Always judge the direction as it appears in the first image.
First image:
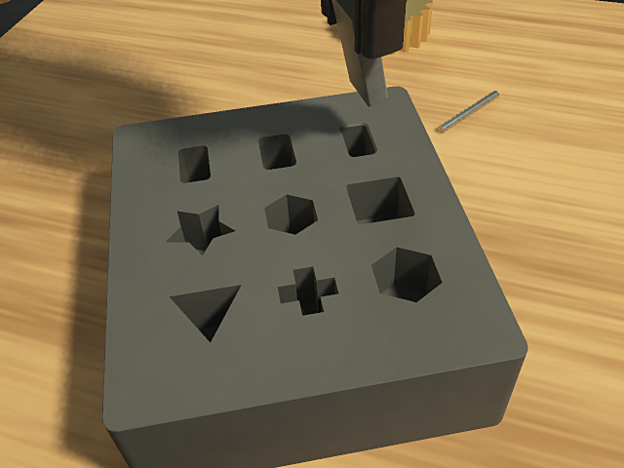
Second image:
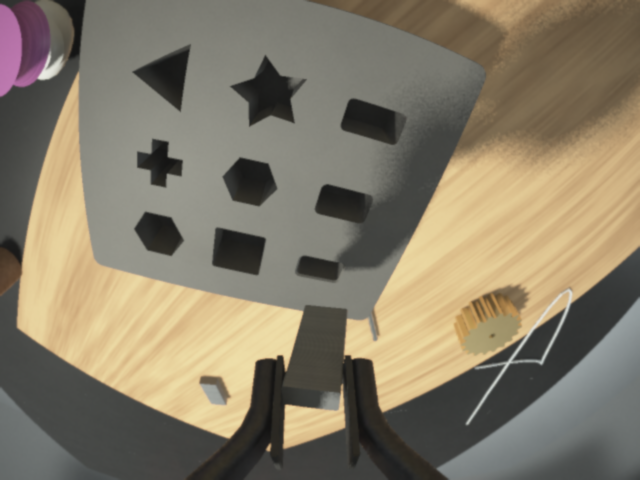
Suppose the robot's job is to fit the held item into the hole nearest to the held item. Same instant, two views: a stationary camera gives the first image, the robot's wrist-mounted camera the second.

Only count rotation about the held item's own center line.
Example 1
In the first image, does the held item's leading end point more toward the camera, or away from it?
away

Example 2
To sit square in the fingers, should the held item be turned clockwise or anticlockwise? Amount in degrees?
anticlockwise, 2 degrees
